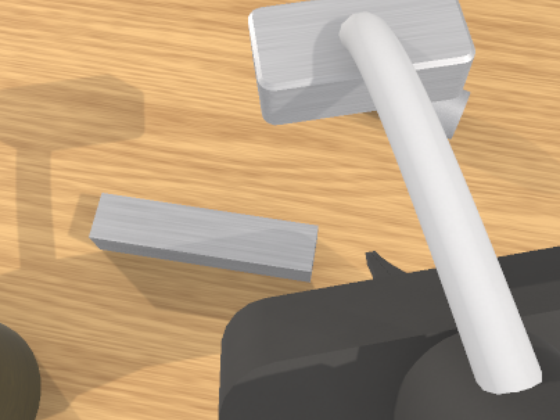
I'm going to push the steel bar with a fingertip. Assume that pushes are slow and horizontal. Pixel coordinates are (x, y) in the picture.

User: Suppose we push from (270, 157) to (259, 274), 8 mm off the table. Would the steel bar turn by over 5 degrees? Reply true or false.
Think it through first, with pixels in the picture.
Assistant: In the picture, it goes mostly down.
The center of mass is at (206, 237).
The push's line passes right of the center of mass.
Pushing down, right of the center of mass, turns it clockwise.
Answer: true
